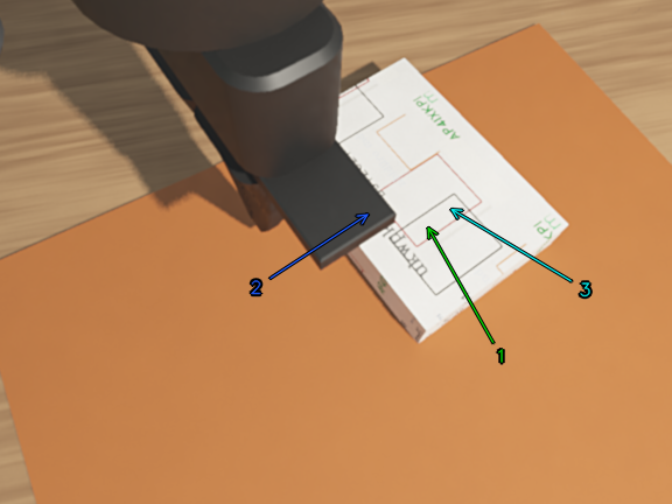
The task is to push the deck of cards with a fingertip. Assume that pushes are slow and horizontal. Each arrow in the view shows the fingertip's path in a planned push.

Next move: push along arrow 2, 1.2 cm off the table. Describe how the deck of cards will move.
It slides along with almost no turn.
